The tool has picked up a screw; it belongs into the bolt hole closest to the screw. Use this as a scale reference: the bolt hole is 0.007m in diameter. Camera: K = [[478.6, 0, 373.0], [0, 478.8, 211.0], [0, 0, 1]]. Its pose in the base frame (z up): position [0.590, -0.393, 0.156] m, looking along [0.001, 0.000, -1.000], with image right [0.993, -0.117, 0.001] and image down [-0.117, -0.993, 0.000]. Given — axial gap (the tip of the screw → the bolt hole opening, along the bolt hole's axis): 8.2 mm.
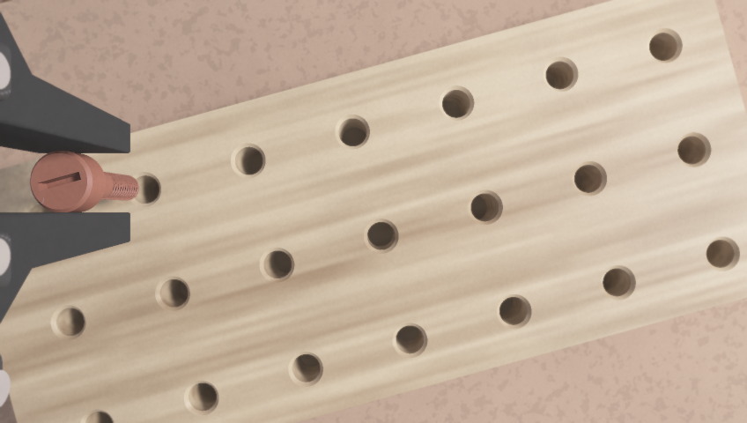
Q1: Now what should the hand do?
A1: It's lined up and straight, so slide it straight in.

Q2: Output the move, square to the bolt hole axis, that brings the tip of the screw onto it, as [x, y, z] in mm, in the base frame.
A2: [0.0, 0.0, 0.0]

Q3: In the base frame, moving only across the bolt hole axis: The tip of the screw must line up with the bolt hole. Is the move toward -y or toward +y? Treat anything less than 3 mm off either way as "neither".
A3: neither

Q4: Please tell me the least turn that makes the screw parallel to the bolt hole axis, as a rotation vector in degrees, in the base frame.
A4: [0, 0, 0]
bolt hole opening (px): [143, 189]
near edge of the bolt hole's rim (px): [157, 190]
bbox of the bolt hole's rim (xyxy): [129, 175, 157, 203]
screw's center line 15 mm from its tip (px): [88, 184]
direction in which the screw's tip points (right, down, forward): [0.00, 0.00, 1.00]
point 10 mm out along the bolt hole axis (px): [122, 187]
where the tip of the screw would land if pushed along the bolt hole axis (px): [143, 189]
